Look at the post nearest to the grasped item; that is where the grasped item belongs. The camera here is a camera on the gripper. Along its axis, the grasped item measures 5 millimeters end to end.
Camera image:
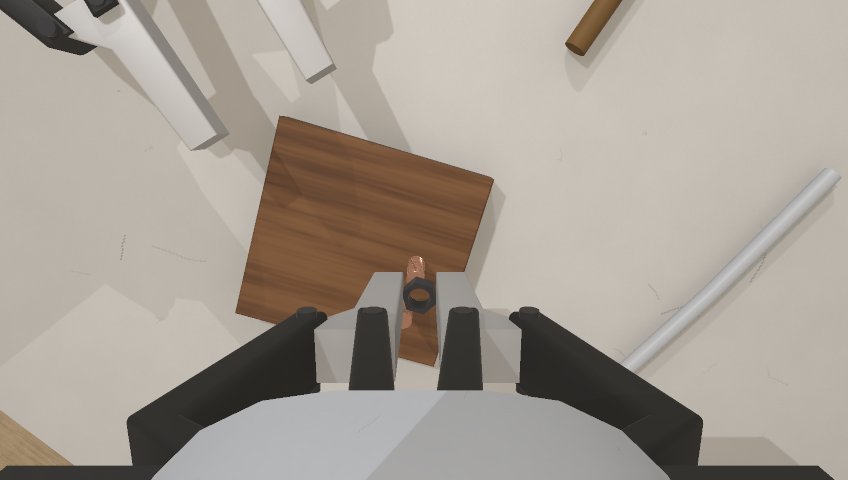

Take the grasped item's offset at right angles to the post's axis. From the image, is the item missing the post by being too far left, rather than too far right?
No

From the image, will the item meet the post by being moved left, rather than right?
Yes

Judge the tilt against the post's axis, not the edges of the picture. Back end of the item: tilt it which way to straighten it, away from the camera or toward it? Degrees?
Toward the camera, 7.3°

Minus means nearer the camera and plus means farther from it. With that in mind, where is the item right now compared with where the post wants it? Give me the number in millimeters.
+3 mm

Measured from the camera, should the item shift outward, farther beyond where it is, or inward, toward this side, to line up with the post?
Inward

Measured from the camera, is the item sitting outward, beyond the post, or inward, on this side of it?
Outward
